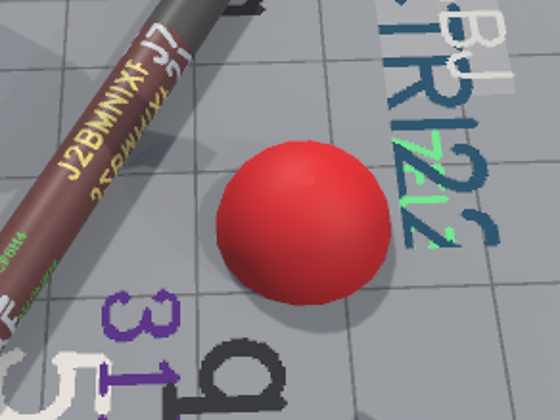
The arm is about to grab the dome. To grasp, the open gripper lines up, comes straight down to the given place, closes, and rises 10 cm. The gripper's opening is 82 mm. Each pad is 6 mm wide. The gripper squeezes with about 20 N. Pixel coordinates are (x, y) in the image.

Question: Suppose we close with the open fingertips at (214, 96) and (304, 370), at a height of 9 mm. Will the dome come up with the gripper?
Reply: No
